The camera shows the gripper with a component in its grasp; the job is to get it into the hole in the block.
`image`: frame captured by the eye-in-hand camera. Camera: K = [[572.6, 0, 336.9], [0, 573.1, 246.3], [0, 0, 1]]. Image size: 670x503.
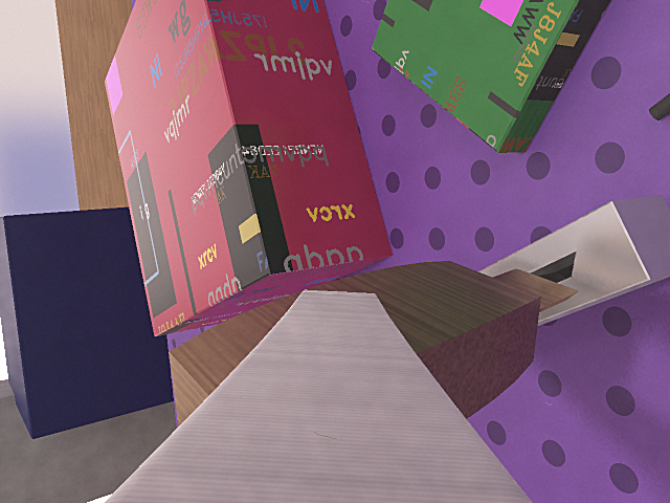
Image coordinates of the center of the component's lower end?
(546, 284)
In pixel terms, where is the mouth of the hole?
(544, 277)
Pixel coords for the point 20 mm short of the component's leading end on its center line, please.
(486, 309)
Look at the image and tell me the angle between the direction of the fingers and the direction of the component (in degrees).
53
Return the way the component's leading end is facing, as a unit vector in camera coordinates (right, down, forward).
[0.80, -0.21, 0.55]
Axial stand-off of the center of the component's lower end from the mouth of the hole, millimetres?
6 mm
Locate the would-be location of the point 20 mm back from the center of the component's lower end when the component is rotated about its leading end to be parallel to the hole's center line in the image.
(485, 299)
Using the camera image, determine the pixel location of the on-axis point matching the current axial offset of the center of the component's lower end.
(528, 280)
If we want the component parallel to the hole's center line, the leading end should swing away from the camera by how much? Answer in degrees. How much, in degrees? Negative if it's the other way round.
2
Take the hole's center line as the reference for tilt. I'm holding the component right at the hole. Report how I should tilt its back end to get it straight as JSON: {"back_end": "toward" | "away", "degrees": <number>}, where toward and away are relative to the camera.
{"back_end": "toward", "degrees": 2}
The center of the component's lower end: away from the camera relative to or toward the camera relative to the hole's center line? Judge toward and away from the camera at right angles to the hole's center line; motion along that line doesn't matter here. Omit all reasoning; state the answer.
Toward
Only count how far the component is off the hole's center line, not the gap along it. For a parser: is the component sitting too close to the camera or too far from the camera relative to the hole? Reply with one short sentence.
It is too close to the camera.
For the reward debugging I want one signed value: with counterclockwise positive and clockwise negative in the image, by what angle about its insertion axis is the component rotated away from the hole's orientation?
-39°
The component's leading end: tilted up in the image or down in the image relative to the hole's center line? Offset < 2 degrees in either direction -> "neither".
Up
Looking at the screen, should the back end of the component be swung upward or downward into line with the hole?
upward
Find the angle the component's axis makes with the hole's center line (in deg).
6
